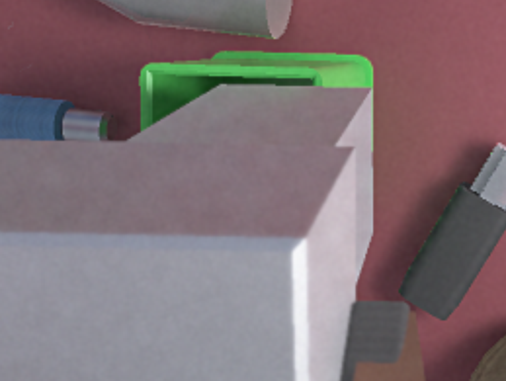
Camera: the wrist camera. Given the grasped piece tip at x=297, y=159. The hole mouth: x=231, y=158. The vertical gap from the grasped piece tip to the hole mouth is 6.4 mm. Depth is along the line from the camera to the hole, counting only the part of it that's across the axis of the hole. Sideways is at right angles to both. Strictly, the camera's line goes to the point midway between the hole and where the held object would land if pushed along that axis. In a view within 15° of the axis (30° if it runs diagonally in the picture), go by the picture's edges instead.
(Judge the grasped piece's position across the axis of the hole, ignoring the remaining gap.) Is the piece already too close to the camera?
Yes

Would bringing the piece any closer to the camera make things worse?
Yes

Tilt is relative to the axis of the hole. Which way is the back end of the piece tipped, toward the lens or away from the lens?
Toward the lens

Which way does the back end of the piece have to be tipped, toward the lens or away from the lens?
Away from the lens

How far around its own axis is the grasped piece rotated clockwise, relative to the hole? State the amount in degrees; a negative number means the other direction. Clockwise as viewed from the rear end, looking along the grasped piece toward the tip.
0.0

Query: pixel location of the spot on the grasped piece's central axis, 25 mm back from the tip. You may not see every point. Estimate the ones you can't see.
x=277, y=187

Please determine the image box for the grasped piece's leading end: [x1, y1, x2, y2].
[220, 84, 372, 232]

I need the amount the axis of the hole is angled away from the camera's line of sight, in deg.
20.0°

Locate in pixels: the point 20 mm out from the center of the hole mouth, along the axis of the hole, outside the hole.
x=201, y=170

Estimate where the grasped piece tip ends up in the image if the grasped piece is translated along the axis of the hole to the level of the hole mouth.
x=305, y=156

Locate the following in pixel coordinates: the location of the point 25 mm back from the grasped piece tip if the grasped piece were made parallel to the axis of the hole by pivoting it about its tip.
x=266, y=175

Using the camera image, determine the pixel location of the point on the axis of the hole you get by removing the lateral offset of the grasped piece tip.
x=221, y=162
